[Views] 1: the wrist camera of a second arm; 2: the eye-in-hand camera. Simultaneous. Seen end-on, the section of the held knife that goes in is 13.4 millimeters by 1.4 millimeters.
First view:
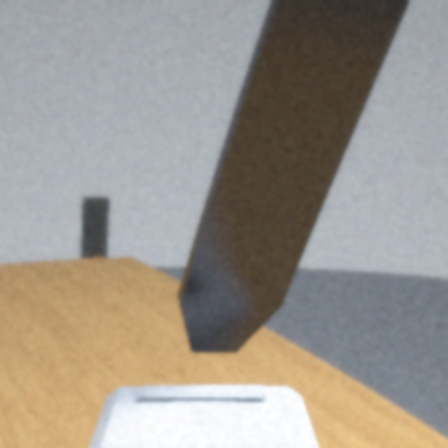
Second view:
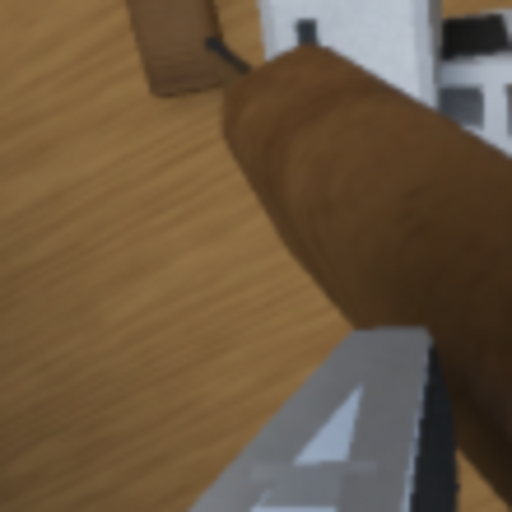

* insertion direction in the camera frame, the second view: [-0.07, -0.64, 0.77]

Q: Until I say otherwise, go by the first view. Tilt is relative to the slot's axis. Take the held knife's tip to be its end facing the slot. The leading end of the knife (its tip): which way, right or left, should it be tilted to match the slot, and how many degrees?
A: Right, 15°

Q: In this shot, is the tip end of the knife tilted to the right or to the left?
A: It's tilted to the left.
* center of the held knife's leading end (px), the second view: (221, 74)
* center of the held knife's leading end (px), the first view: (213, 351)

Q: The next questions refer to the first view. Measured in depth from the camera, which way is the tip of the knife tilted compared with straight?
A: Away from the camera

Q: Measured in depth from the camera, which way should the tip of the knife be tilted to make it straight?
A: Toward the camera
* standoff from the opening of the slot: 2.2 mm
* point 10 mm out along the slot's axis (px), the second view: (304, 107)
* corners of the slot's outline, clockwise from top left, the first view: (135, 394), (261, 393), (262, 401), (133, 401)
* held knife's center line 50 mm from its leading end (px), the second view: (306, 148)
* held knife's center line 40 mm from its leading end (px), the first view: (320, 57)

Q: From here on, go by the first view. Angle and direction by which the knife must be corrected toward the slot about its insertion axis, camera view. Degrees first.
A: 21° clockwise

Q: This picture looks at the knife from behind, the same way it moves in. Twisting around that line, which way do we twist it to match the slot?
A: Clockwise.
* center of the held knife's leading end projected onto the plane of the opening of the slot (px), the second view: (223, 66)
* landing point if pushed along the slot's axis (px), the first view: (213, 367)
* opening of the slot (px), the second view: (311, 72)
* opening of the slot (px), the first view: (198, 397)

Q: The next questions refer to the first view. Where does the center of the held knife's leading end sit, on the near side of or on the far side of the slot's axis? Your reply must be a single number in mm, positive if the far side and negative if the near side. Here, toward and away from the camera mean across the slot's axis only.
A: +11.4

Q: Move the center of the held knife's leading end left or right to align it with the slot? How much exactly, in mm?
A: left, 1.8 mm

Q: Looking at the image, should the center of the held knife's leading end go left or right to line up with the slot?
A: left
